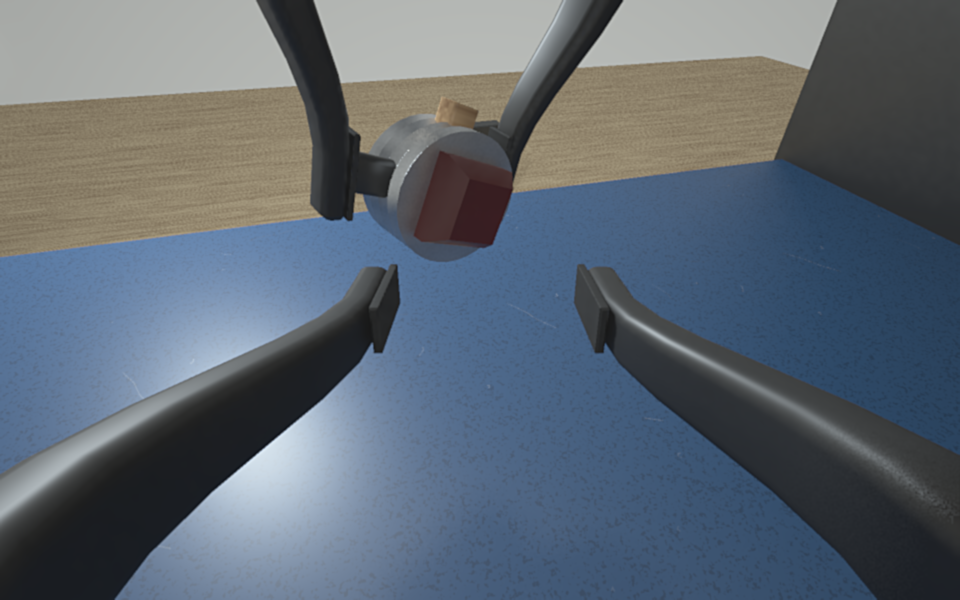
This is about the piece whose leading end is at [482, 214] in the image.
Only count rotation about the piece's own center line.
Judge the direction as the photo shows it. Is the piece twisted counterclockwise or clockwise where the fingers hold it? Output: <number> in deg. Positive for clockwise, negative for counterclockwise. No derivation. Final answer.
13

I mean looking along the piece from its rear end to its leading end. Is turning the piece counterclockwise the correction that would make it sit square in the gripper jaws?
No
